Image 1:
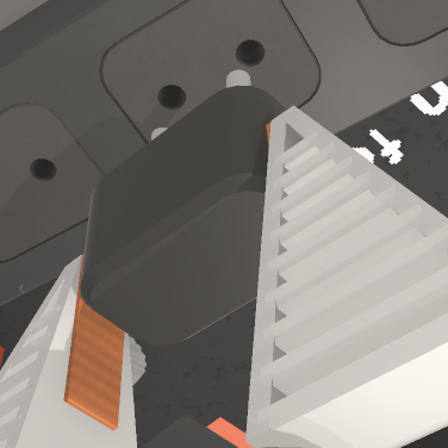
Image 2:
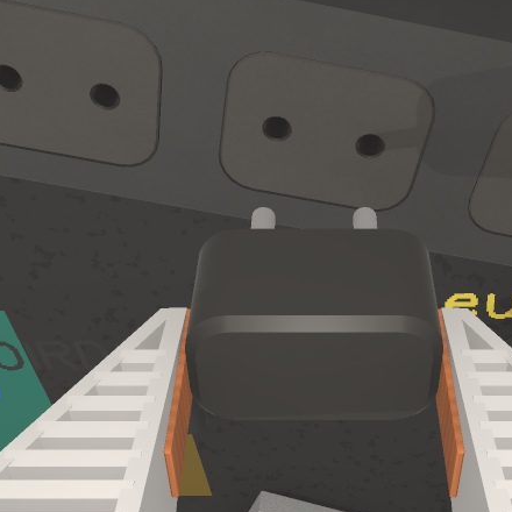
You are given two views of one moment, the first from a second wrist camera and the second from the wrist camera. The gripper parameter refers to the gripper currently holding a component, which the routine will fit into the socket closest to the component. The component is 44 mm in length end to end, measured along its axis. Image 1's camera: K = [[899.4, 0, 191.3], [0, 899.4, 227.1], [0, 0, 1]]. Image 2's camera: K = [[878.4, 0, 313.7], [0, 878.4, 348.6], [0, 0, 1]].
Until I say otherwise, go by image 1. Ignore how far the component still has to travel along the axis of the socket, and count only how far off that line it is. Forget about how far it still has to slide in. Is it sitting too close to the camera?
Yes
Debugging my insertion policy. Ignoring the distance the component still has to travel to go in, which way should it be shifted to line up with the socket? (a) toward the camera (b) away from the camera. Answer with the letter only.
b
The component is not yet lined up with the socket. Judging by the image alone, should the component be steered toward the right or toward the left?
Toward the right
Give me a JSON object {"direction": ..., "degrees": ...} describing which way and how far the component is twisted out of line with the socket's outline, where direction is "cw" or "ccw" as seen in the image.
{"direction": "ccw", "degrees": 10.1}
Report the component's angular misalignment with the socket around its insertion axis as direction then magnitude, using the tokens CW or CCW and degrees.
CCW 10.1
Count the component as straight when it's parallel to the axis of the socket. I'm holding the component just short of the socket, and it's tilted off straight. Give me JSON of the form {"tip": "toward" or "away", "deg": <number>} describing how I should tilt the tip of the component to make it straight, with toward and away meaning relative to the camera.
{"tip": "away", "deg": 6.6}
